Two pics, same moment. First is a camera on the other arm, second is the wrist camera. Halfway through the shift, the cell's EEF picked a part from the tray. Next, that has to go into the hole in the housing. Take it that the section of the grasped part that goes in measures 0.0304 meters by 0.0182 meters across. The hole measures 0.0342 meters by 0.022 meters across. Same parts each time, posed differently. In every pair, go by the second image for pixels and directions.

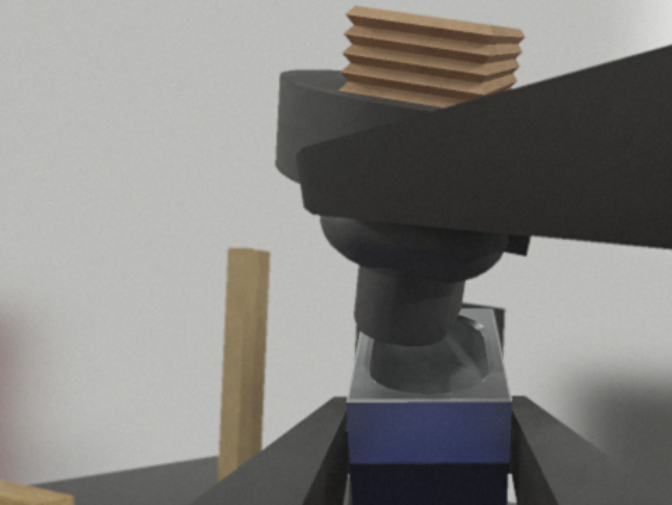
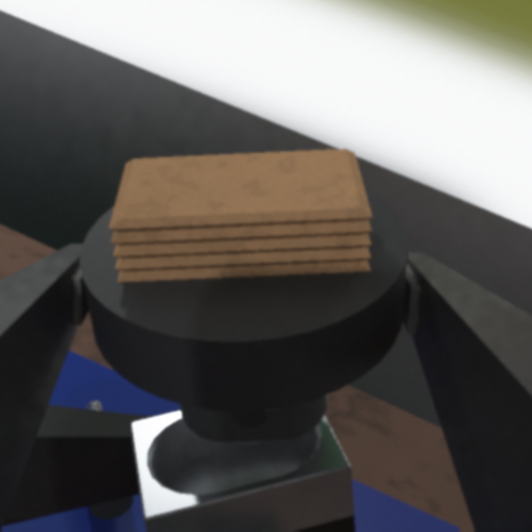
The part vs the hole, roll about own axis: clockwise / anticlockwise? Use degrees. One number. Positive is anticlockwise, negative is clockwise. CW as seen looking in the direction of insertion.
-13.3
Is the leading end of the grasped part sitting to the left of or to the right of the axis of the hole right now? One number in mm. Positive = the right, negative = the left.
+4.9
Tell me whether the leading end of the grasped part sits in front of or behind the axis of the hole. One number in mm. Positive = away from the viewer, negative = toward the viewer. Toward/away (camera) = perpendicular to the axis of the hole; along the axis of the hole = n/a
+4.5
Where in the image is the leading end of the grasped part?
[253, 407]
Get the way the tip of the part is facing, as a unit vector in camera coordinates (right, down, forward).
[0.05, 0.86, 0.50]
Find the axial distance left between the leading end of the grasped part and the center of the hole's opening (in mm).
4.2

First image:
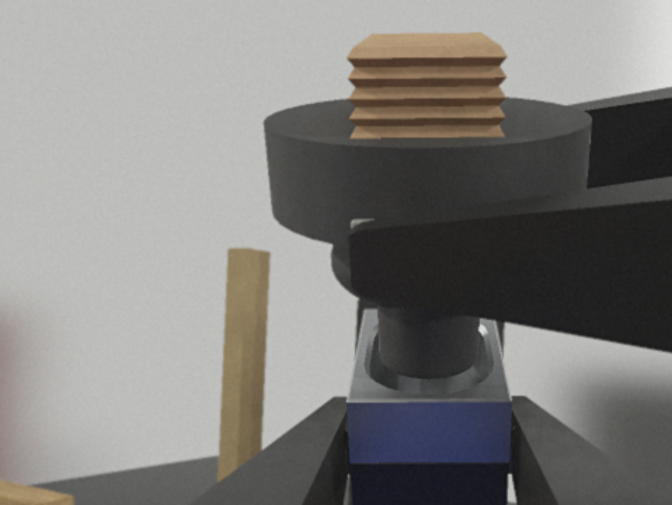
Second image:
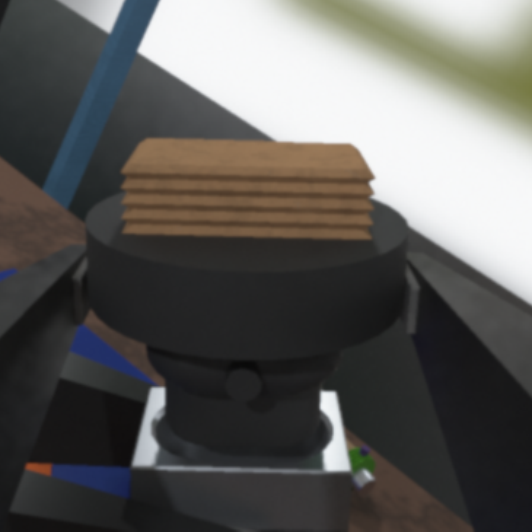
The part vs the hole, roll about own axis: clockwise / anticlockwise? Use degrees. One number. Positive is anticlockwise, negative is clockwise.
0.0
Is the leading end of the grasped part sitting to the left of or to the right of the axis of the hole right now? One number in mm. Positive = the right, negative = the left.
0.0
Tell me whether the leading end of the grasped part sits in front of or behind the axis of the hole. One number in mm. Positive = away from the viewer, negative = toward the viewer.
0.0
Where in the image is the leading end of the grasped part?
[242, 421]
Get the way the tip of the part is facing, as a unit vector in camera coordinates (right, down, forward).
[-0.02, 0.96, 0.26]
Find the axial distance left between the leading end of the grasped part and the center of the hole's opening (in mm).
1.0

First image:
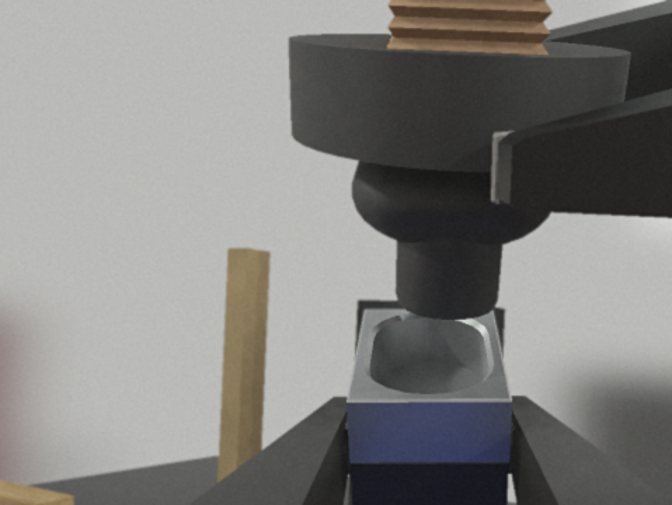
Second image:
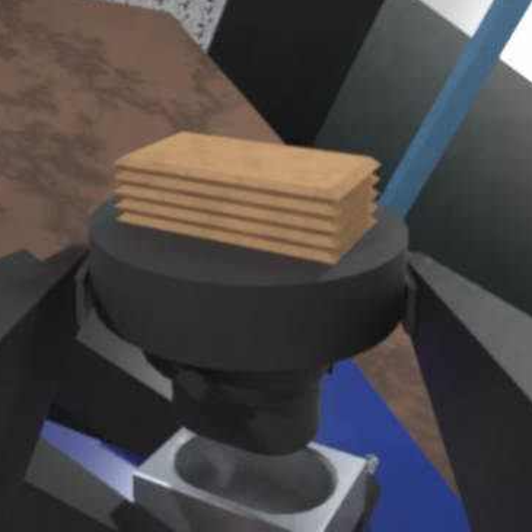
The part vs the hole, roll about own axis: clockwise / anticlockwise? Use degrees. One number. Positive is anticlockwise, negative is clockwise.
+1.3
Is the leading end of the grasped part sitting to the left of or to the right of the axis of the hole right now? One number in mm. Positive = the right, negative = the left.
-1.7
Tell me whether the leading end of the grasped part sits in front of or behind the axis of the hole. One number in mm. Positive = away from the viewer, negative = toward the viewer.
-2.5
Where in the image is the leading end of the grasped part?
[244, 419]
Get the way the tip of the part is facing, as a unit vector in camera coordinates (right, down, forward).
[-0.01, 0.95, 0.31]
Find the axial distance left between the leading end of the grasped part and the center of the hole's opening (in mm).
12.2

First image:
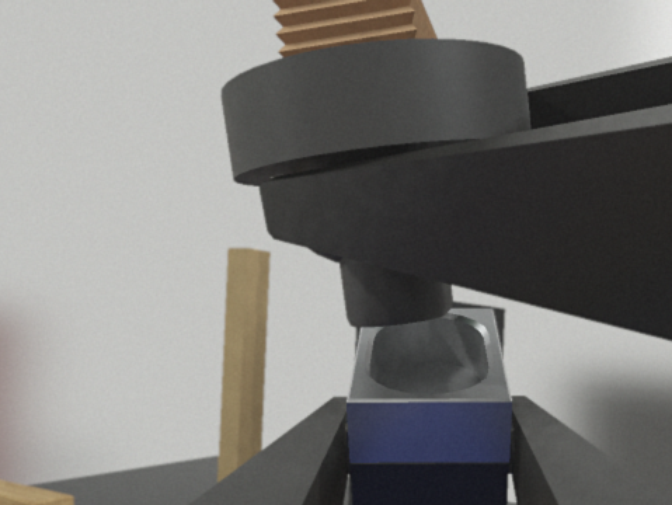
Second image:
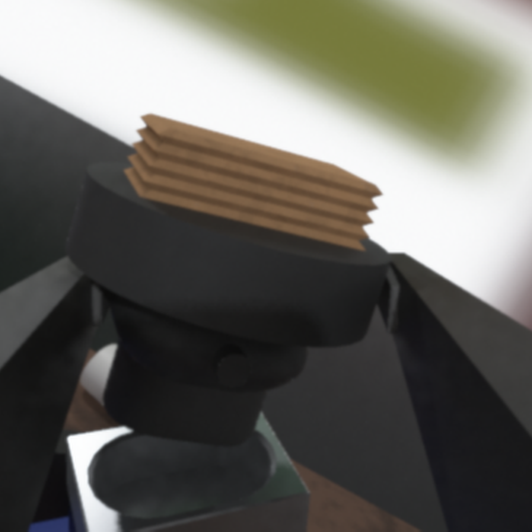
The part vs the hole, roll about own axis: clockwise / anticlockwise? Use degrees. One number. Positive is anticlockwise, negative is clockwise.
-5.9
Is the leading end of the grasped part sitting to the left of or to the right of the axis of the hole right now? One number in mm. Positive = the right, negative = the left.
-1.3
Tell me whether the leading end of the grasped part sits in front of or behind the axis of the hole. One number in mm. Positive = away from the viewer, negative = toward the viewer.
+4.6
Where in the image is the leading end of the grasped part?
[178, 418]
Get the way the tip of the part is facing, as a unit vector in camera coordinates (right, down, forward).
[-0.29, 0.95, 0.13]
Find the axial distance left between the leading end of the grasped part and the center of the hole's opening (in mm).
6.7
